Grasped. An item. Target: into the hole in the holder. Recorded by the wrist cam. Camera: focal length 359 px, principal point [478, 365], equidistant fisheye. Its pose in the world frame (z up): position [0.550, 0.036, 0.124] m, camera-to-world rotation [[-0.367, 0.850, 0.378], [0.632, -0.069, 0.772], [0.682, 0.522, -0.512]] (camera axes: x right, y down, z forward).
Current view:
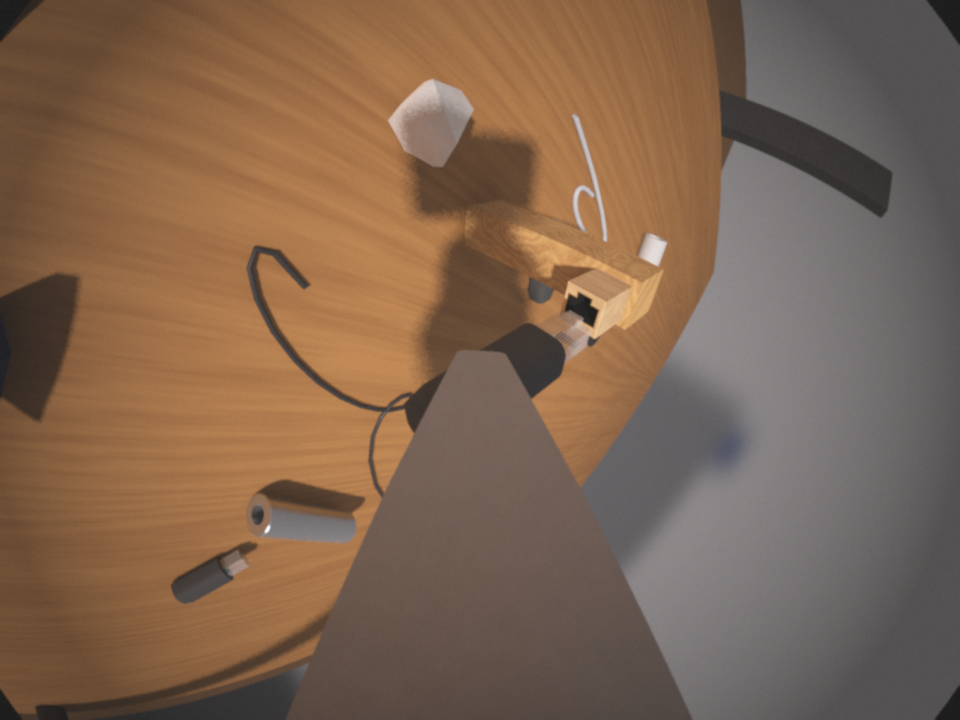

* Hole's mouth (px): [581, 310]
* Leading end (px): [573, 328]
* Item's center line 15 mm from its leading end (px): [542, 350]
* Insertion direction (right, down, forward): [0.73, -0.41, 0.55]
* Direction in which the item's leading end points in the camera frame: [0.74, -0.46, 0.49]
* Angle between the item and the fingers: 47.5°
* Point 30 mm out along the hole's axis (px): [521, 344]
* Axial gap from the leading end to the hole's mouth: 11 mm
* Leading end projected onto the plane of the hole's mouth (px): [591, 317]
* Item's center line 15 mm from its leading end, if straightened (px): [543, 347]

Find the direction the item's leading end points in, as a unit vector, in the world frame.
[-0.48, 0.88, 0.01]

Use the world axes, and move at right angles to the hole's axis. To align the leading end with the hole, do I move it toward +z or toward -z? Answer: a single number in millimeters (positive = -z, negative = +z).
4

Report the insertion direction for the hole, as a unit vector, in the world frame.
[-0.41, 0.91, 0.00]

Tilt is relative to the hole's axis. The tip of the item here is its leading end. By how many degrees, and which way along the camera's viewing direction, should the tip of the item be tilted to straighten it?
3.8° away from the camera

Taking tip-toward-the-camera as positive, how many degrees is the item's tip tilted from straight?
3.8 degrees

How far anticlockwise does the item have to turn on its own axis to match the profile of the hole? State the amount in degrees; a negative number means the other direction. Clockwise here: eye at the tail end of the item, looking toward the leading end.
-0.3

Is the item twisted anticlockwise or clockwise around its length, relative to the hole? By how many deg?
0.3° anticlockwise

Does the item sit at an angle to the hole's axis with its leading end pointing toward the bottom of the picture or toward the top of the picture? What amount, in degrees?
2.1° up

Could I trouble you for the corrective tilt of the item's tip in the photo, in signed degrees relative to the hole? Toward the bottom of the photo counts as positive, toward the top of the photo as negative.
+2.1°
